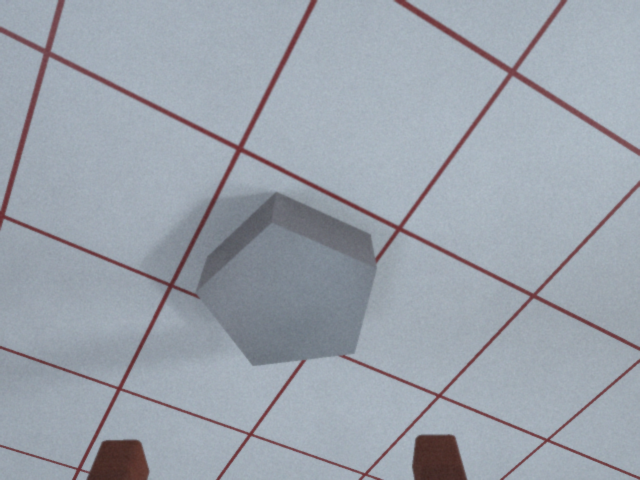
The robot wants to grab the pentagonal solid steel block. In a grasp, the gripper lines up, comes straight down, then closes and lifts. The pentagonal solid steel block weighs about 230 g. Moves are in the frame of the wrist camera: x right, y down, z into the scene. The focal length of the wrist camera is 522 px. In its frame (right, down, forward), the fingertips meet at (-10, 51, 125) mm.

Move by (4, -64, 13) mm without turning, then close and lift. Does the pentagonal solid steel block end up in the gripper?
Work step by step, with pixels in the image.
Open fingertips: (175, 195) and (418, 191)
Their height above the table: 9 mm
Way in: clear.
The fingers overlap it by 9 mm from their tips.
They only catch its edge, so the first finger pushes it aside.
Answer: No

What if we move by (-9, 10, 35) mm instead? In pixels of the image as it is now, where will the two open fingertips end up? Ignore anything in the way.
(156, 439) and (364, 435)

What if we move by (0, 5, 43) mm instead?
(190, 418) and (389, 414)
